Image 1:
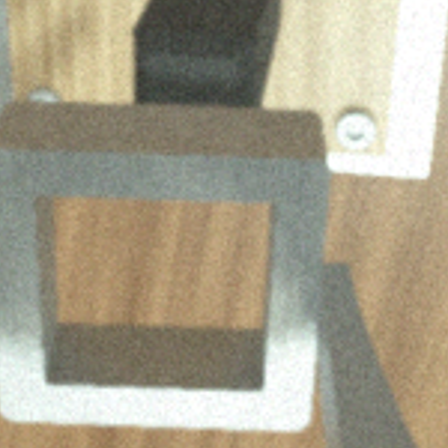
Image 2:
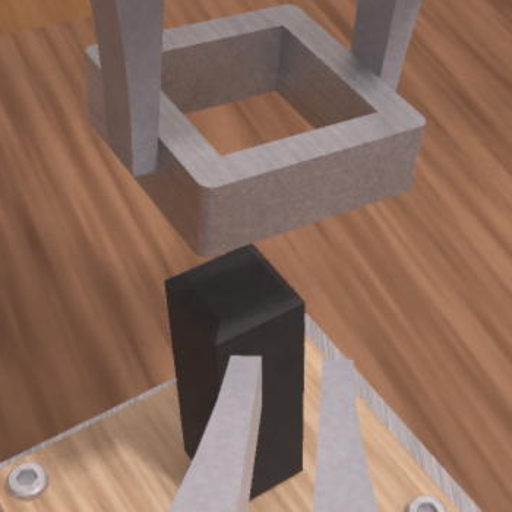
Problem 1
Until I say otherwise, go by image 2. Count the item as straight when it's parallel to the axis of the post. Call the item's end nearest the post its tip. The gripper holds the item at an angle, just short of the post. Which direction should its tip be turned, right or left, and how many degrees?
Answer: Right, 6 degrees

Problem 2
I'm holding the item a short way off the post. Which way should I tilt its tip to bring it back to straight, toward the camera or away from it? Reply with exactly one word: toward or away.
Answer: away

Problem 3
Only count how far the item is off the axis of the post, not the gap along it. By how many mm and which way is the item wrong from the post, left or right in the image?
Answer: 2.6 mm right

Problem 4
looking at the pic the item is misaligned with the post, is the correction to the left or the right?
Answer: to the left

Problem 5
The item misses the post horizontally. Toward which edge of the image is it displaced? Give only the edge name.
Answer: right

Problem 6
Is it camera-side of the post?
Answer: Yes.

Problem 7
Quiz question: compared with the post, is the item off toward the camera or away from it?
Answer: Toward it

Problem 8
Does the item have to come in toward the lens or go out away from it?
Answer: out
